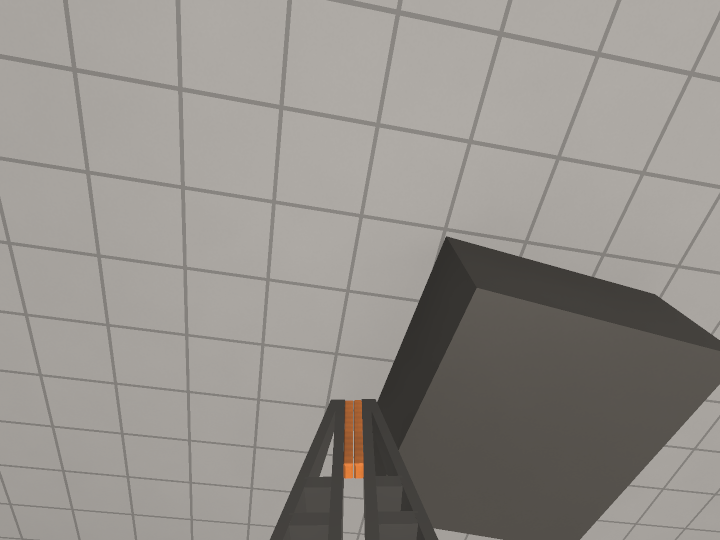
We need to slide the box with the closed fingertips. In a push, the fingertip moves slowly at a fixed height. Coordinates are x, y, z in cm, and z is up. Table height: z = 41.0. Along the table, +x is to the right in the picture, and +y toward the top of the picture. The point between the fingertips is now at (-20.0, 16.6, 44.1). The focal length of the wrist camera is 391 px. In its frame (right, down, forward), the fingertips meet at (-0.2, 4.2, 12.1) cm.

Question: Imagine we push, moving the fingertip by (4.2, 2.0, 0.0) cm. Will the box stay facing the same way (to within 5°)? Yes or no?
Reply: No

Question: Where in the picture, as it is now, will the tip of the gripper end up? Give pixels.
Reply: (497, 352)
